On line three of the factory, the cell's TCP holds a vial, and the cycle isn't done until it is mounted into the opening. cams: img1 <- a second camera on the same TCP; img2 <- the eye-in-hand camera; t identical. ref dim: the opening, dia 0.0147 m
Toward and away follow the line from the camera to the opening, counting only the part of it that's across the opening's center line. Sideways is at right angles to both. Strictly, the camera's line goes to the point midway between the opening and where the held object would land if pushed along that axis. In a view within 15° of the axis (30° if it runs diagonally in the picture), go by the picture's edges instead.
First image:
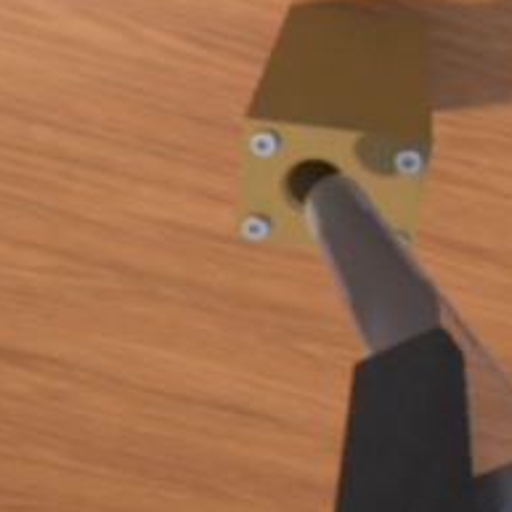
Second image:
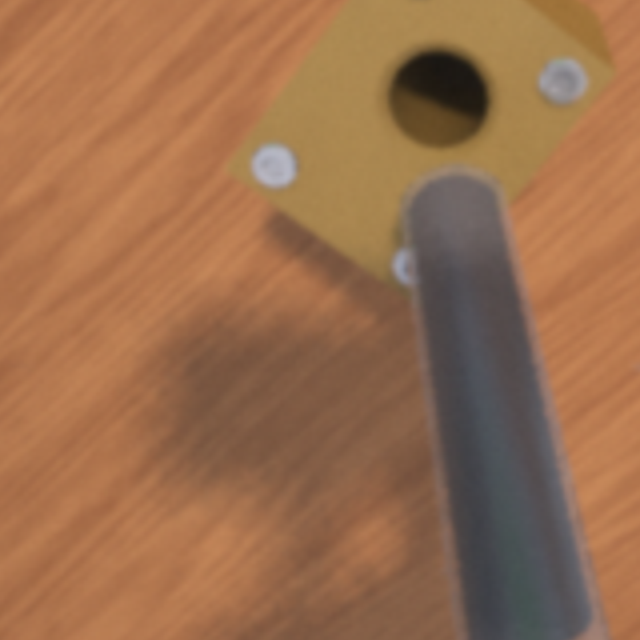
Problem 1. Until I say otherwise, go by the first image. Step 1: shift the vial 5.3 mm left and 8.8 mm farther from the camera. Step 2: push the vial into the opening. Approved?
Not yet. Tilt the vial's rear end 12° left and 27° farther from the camera, pivoting on its tip. Then make that move, and guide it straight in.
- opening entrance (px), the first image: (315, 187)
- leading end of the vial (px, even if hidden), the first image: (334, 205)
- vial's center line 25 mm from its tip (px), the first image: (357, 244)
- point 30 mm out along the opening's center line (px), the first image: (294, 288)
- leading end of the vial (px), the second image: (451, 199)
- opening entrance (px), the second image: (437, 102)
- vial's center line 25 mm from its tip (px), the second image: (480, 351)
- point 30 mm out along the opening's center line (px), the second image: (408, 158)
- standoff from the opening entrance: 14.8 mm
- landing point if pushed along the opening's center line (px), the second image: (461, 168)
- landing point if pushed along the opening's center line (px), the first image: (341, 161)
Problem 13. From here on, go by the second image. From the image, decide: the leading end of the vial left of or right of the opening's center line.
right
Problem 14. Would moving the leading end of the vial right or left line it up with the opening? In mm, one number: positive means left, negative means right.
6.8
